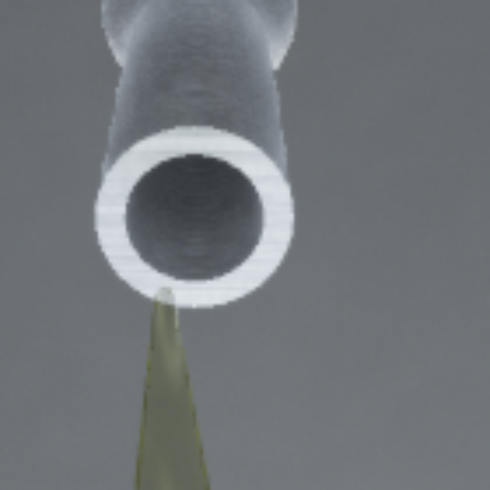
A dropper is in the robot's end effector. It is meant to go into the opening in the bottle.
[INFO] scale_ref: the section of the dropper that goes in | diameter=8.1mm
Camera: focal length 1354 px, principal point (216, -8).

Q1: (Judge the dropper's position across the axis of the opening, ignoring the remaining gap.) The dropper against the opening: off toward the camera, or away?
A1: away
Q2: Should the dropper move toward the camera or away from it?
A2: toward
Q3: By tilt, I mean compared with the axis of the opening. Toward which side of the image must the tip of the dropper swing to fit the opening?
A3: Right
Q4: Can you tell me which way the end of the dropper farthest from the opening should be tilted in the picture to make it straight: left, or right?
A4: Left
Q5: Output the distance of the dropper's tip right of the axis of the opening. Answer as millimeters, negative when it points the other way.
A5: -3
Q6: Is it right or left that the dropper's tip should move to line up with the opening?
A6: right
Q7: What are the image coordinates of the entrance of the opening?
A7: (194, 218)
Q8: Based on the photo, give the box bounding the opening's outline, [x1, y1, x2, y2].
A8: [125, 154, 263, 281]
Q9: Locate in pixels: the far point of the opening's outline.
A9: (191, 281)
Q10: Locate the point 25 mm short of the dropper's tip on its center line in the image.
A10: (170, 459)
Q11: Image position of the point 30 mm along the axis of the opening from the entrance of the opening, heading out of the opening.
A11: (190, 391)
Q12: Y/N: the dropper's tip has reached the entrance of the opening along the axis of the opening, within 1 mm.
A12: no
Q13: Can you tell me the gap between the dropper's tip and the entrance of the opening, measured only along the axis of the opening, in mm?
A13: 9 mm
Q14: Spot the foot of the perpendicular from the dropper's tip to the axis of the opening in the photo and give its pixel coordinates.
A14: (193, 261)
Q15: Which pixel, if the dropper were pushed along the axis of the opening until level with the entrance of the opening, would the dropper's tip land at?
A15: (166, 249)
